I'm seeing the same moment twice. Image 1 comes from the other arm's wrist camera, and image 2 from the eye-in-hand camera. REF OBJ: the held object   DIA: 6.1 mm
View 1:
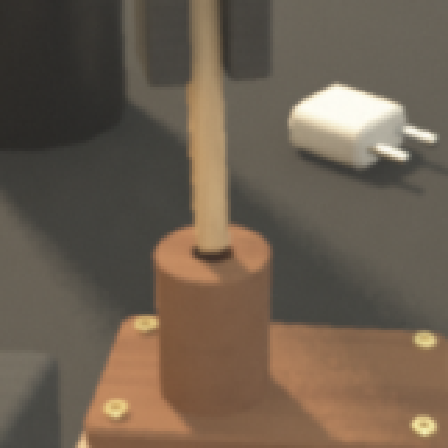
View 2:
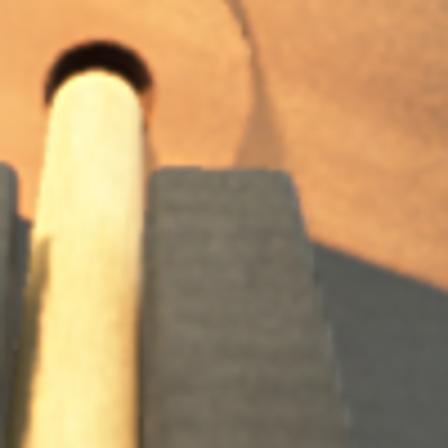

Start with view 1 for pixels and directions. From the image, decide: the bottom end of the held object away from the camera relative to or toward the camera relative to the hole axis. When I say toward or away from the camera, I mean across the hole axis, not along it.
toward

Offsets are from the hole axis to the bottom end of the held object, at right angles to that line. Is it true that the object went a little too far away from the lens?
No

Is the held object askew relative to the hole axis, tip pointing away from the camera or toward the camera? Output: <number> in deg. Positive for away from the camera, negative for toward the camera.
-3

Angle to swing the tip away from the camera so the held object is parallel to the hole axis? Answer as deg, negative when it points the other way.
3

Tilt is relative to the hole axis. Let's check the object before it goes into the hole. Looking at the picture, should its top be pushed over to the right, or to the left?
Right

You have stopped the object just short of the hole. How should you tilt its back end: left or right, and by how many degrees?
Right, 2°
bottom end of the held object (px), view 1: x=212, y=246
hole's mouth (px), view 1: x=213, y=251
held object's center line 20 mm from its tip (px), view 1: x=208, y=145
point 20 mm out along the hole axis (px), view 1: x=211, y=154
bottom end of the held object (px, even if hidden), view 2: x=96, y=114
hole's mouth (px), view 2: x=99, y=95
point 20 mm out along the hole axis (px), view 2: x=98, y=215
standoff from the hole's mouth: 2 mm
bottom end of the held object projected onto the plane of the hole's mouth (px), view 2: x=96, y=106
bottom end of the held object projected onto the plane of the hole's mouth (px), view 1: x=212, y=253

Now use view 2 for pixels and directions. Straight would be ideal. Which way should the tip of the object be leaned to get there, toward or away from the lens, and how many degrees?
Toward the lens, 4°

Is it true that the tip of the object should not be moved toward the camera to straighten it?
No
